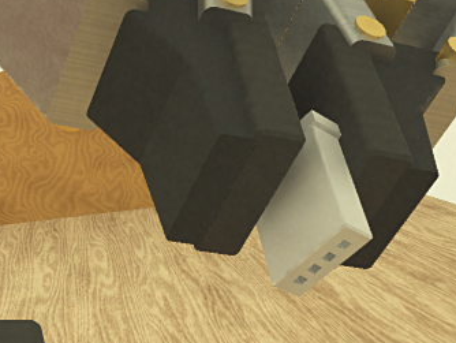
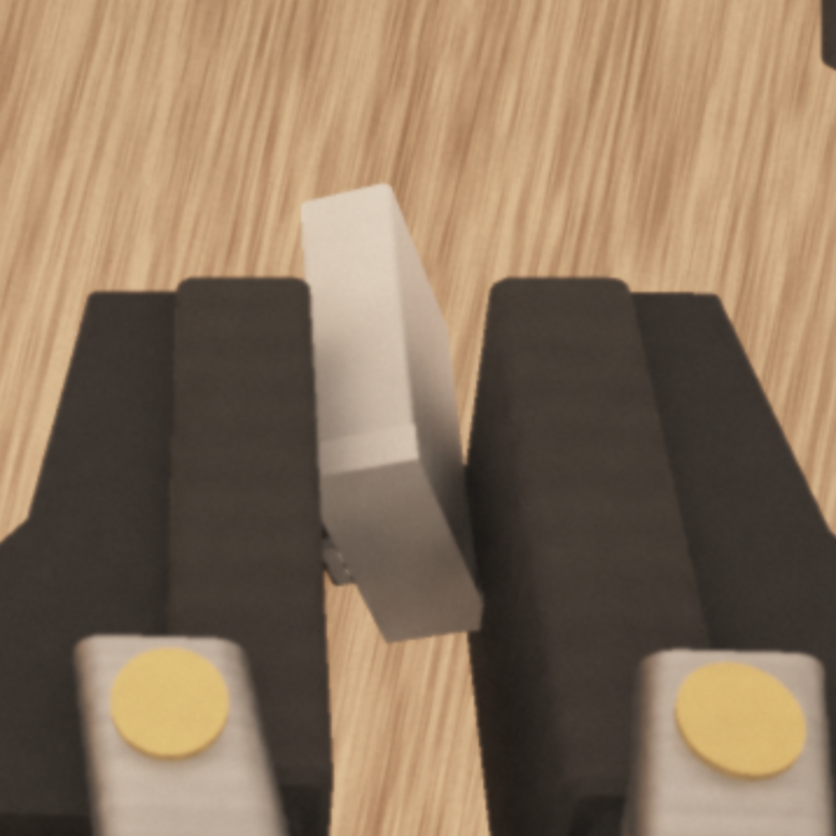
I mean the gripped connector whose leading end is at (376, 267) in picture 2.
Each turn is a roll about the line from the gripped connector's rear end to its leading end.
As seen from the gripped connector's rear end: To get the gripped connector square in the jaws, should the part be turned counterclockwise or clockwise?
clockwise
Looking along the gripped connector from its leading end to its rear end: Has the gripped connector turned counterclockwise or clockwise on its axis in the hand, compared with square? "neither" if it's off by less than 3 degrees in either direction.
clockwise
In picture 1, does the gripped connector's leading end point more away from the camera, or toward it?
toward
